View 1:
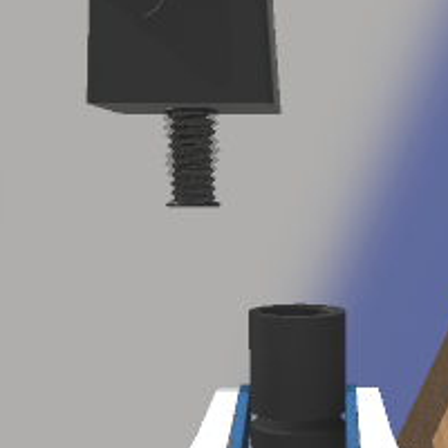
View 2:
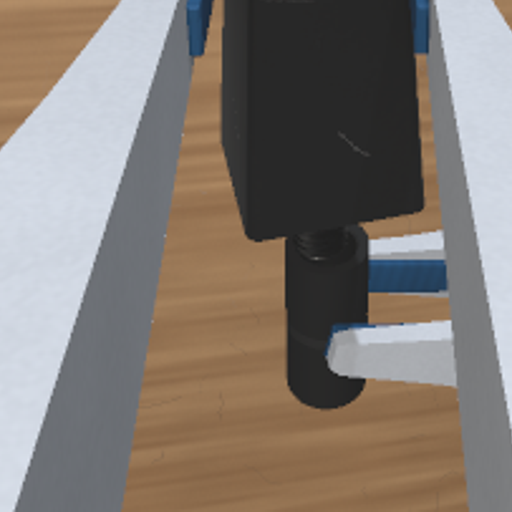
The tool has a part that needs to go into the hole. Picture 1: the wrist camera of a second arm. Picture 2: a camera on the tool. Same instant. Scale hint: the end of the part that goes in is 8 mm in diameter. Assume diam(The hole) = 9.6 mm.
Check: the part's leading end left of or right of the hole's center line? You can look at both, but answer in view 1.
Left
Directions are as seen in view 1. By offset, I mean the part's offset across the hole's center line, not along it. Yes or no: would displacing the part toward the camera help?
Yes
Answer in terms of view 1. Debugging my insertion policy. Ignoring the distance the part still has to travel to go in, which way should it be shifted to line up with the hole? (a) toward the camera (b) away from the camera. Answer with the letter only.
a
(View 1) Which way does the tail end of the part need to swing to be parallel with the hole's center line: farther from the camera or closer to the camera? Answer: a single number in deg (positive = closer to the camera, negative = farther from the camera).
1
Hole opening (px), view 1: x=297, y=310
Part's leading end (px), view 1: x=193, y=206
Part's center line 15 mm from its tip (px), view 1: x=190, y=96
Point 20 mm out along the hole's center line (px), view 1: x=295, y=164
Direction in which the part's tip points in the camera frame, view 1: [0.00, 0.97, 0.22]
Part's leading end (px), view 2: x=319, y=242
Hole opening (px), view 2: x=327, y=243
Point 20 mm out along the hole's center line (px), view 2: x=327, y=143
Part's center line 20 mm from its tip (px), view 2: x=317, y=130
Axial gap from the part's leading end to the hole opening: 14.2 mm
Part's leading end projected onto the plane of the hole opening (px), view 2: x=319, y=315
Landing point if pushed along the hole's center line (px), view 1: x=197, y=306
